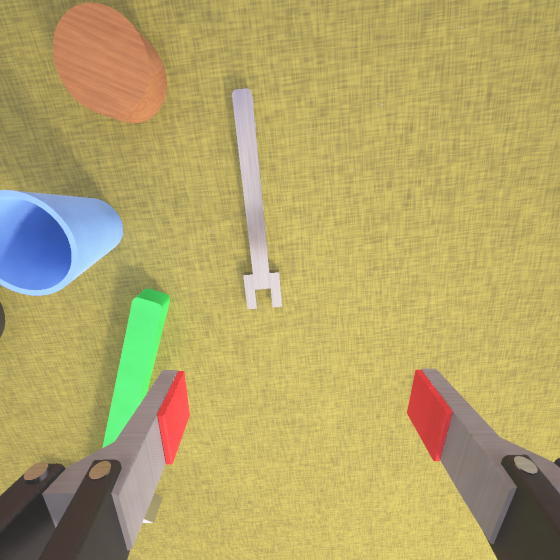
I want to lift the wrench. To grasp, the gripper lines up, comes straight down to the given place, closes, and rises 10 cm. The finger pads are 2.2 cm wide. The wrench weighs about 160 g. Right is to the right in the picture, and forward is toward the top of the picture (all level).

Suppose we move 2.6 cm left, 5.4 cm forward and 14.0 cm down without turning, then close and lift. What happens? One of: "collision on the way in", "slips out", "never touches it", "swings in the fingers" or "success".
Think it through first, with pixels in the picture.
Open fingertips: (196, 210) and (309, 210)
Their height above the table: 0.2 cm
Way in: clear.
The fingers overlap it by 0.6 cm from their tips.
Width at the pads: 1.4 cm
Once gripped, the pads press on it head-on.
Weight: about 160 g
Center of mass: (255, 221), 0.8 cm horizontally from the middle of where it's gripped
The pads can hold that.
Answer: success

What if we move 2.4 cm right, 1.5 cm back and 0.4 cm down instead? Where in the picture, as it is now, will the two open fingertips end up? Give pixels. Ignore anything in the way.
(250, 413) and (455, 411)

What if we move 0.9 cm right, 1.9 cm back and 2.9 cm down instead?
(224, 383) and (396, 381)

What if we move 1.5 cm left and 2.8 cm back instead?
(159, 446) and (365, 444)

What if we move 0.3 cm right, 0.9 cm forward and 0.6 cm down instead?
(196, 364) and (413, 363)
